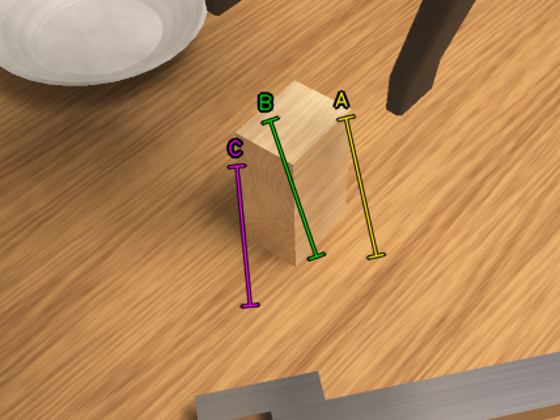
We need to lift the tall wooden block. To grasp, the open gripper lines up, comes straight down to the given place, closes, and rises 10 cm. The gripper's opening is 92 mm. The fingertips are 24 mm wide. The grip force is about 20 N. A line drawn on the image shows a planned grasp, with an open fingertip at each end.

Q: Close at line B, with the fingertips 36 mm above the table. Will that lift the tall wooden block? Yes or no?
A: Yes
